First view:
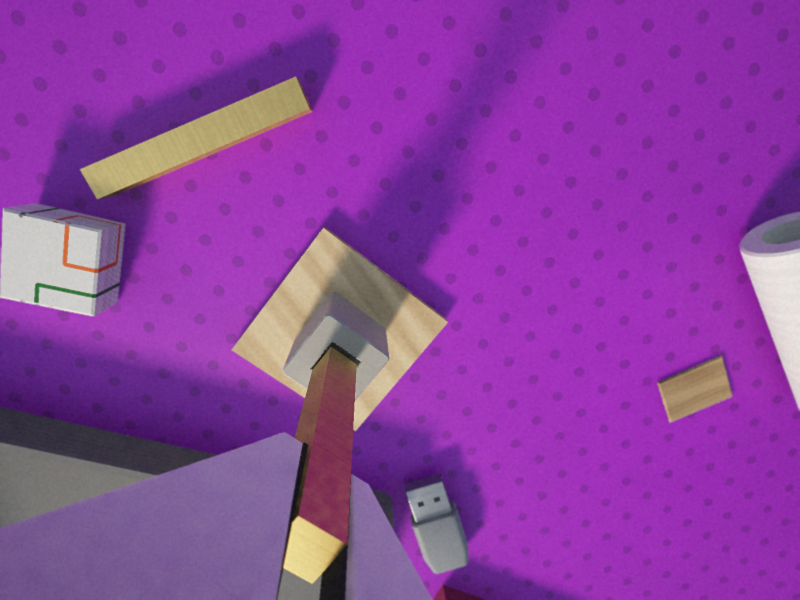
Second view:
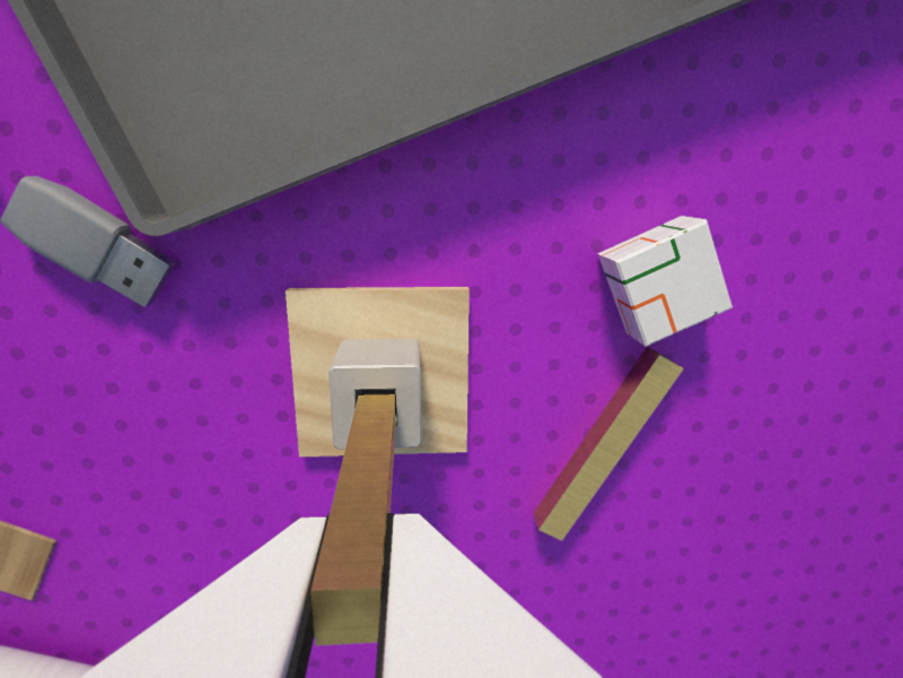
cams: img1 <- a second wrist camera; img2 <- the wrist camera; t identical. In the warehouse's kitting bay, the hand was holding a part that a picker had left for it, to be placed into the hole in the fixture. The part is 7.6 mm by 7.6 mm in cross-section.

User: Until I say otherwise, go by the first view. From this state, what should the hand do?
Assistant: It's lined up and straight, so guide it straight in.
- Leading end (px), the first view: (334, 367)
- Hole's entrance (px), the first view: (336, 365)
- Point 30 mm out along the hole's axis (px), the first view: (326, 432)
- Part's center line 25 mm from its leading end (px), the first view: (325, 421)
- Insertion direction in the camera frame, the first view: [-0.07, -0.28, 0.96]
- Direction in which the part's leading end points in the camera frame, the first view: [-0.06, -0.28, 0.96]
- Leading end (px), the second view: (377, 411)
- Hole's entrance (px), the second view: (376, 408)
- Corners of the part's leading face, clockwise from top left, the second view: (358, 395), (394, 394), (395, 427), (360, 428)
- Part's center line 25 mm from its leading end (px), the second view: (368, 472)
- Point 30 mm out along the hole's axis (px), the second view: (364, 483)
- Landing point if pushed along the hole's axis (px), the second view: (377, 408)
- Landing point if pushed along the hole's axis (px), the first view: (334, 364)
